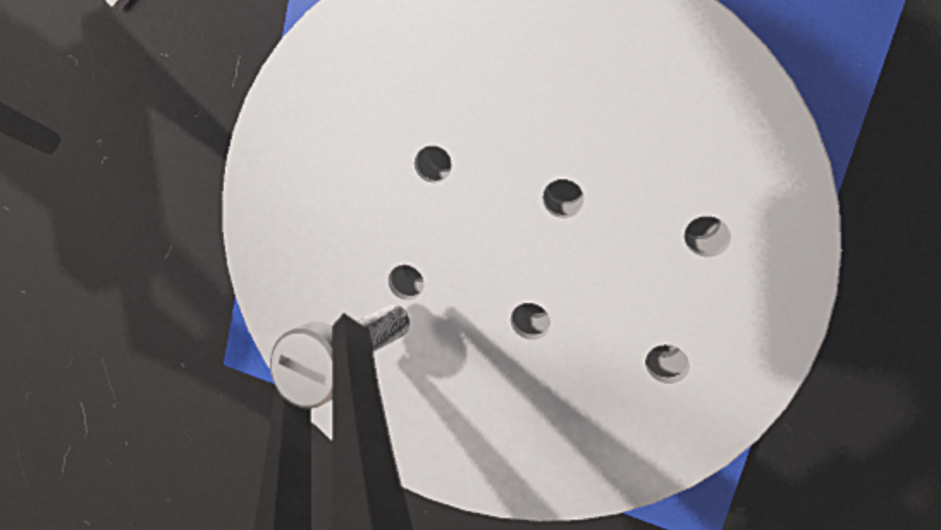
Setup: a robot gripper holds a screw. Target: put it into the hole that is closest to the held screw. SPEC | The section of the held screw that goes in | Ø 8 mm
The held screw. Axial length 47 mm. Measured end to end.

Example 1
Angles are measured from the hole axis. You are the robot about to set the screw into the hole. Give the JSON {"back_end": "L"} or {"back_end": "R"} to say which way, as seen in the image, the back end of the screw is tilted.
{"back_end": "L"}
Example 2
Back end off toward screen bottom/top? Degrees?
Toward screen top, 8°
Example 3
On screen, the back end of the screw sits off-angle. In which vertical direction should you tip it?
Down
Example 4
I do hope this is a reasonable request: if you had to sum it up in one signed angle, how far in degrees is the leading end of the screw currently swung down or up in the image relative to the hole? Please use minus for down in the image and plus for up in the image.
-8°
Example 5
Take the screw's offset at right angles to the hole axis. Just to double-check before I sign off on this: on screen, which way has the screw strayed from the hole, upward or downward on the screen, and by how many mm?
Downward, 5.8 mm
